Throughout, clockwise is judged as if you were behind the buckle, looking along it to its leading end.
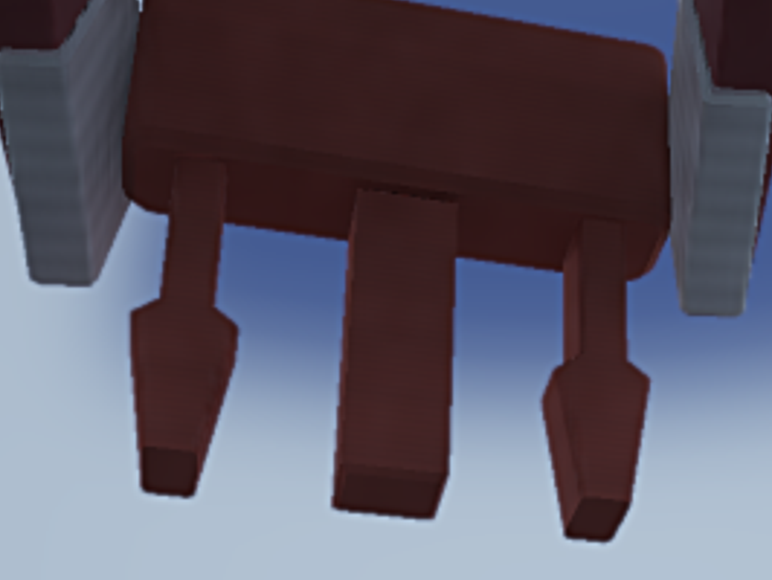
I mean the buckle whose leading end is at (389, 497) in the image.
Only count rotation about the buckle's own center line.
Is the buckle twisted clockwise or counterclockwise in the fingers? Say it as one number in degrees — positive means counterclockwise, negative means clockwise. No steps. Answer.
10
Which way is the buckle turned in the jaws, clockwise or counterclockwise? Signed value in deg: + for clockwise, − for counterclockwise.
-10
